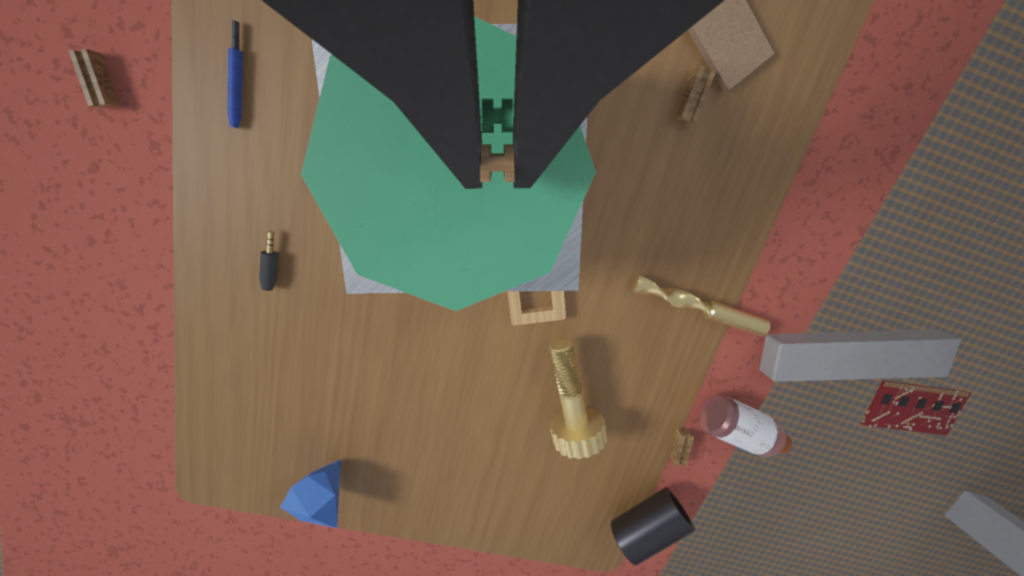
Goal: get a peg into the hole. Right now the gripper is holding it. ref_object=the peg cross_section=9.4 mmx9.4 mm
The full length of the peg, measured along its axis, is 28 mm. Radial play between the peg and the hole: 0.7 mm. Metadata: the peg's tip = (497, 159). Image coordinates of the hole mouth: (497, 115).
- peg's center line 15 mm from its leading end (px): (497, 161)
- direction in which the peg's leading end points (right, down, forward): [-0.02, -0.35, 0.93]
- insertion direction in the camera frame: [-0.02, -0.31, 0.95]
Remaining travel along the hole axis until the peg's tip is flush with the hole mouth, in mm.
Unclear when looking along the axis: probably 0 to 14 mm. A side view would help.
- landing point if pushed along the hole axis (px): (497, 159)
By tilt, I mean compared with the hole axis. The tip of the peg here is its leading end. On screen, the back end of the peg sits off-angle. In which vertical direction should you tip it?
Up
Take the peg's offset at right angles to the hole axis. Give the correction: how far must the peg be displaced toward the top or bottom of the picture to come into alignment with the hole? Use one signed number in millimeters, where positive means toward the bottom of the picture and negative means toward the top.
-14.0 mm
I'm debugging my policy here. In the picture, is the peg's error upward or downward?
Downward
